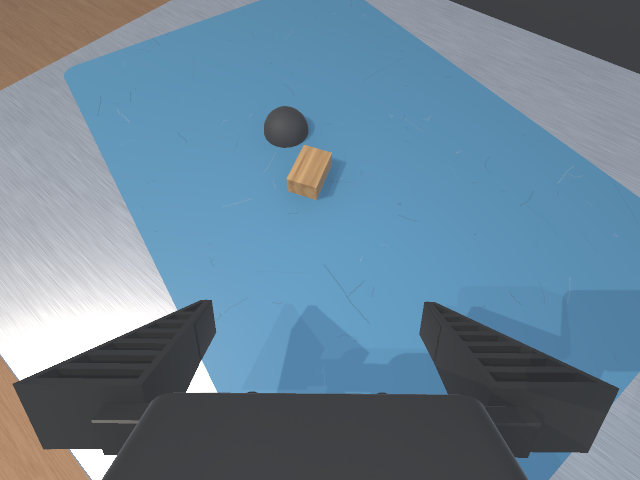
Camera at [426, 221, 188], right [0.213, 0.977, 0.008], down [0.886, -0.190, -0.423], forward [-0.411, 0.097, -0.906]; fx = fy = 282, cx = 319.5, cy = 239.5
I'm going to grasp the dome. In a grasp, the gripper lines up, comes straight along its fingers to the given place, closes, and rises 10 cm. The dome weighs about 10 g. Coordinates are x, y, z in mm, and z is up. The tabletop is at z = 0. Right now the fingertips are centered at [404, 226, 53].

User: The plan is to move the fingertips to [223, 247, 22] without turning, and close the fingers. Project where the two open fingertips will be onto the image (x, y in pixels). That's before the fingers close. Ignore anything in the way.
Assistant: [238, 102] and [354, 103]

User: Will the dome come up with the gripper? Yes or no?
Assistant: No

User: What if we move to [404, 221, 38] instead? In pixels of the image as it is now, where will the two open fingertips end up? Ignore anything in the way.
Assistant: [213, 324] and [401, 325]

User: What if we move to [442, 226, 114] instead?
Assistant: [130, 444] and [580, 447]

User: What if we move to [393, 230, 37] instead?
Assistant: [229, 300] and [410, 301]

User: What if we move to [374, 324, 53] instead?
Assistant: [392, 223] and [570, 225]

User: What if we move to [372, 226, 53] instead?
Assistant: [210, 254] and [399, 256]
